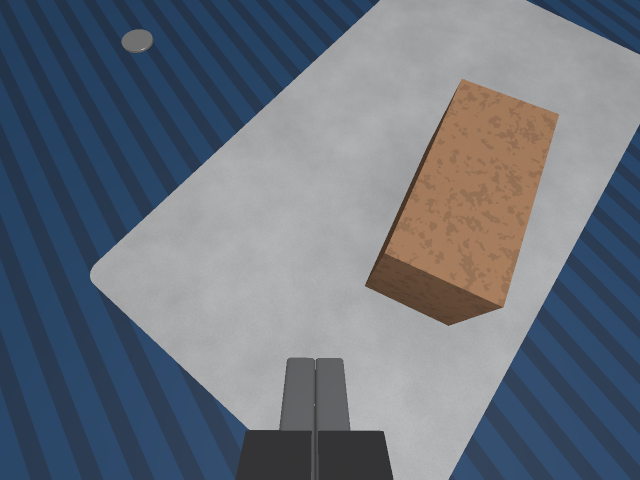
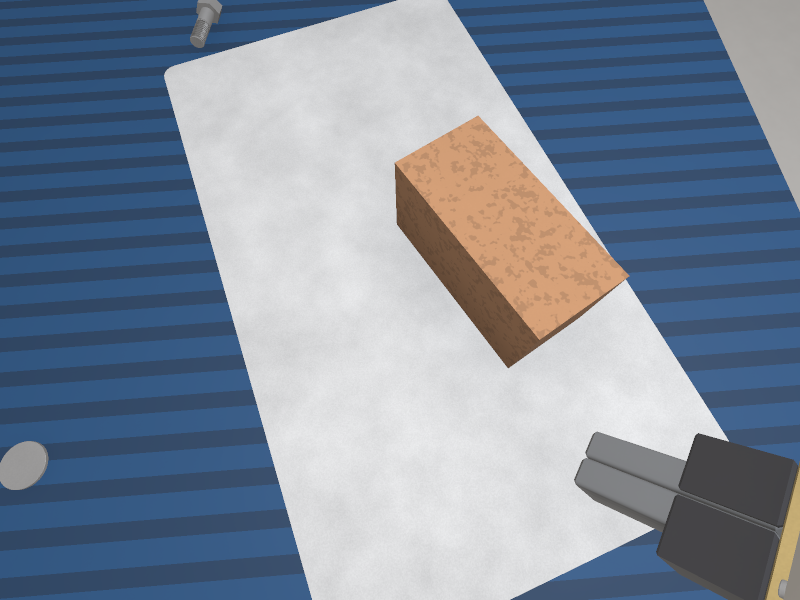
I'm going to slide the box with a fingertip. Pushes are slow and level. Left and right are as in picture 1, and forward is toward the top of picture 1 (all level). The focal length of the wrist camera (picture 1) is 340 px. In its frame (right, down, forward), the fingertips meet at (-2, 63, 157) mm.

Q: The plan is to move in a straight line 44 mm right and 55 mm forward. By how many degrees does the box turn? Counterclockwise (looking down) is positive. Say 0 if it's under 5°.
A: 0

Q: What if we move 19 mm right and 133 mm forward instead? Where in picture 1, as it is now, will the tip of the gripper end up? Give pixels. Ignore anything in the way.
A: (347, 138)
